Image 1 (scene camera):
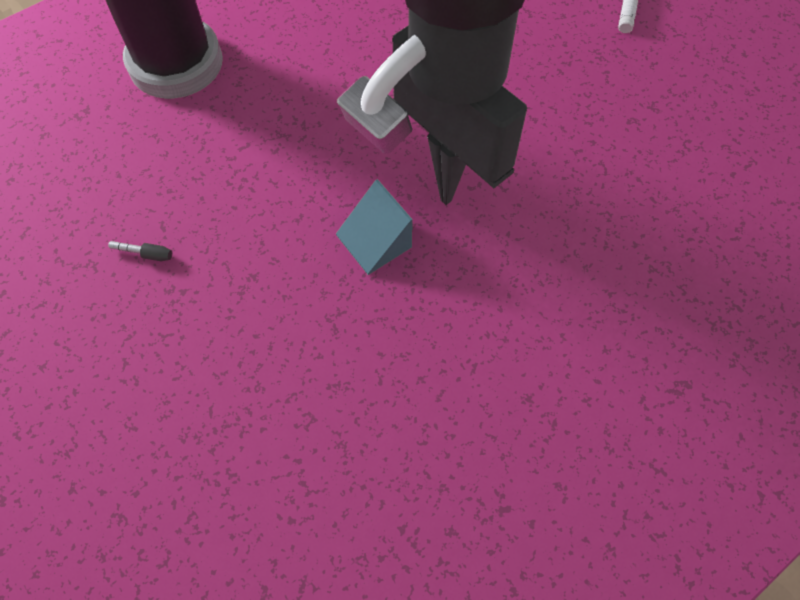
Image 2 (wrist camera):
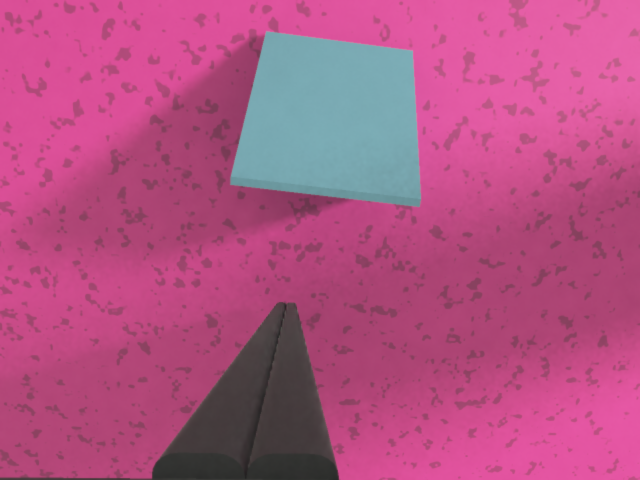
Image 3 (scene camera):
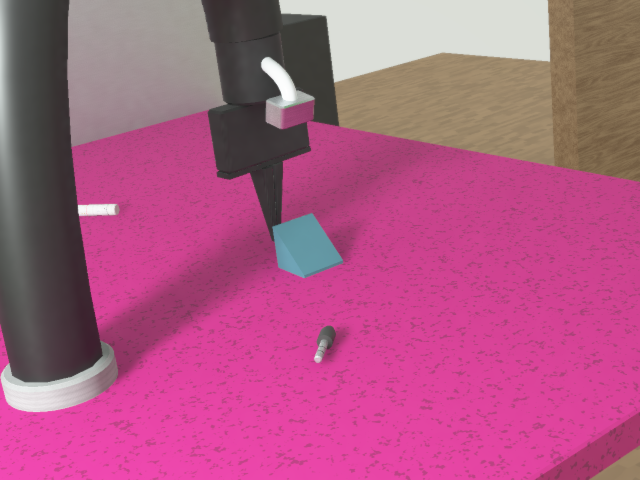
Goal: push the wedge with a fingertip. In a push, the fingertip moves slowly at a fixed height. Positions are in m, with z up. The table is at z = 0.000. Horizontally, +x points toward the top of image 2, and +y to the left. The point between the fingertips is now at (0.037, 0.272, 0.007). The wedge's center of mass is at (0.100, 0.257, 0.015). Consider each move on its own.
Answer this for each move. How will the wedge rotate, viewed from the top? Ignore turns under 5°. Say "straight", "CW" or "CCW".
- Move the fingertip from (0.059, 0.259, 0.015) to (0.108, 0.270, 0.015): CW
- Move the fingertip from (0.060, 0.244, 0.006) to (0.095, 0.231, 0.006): CCW
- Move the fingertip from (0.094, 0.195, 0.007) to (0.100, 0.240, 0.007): straight
